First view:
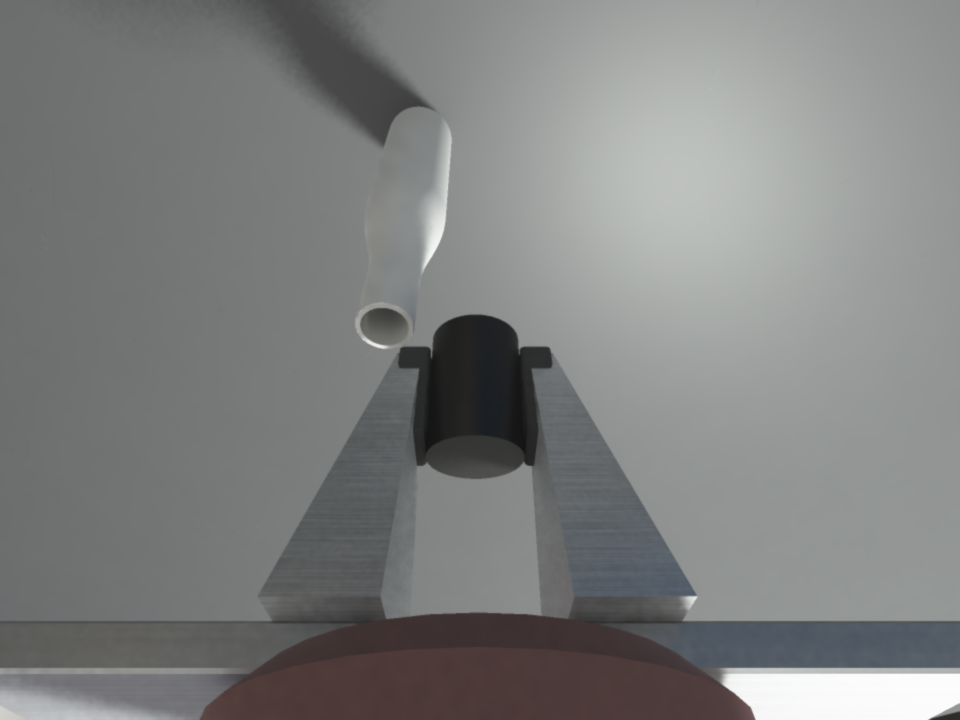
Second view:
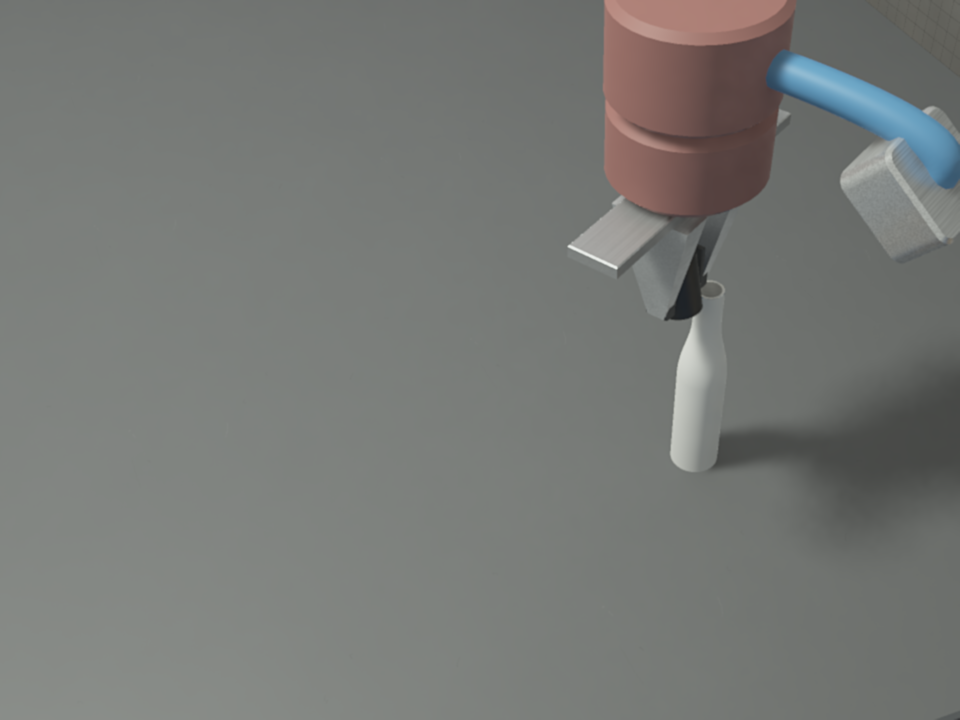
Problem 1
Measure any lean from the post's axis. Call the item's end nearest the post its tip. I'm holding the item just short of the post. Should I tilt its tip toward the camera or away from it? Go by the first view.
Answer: Away from the camera.

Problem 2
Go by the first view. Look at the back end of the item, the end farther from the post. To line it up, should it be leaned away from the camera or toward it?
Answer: Toward it

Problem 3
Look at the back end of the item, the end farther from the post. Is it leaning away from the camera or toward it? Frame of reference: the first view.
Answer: Away

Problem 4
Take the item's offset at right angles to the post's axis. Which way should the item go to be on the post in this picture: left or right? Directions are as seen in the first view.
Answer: left

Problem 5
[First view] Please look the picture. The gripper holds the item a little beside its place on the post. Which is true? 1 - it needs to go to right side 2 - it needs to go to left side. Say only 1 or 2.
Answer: 2
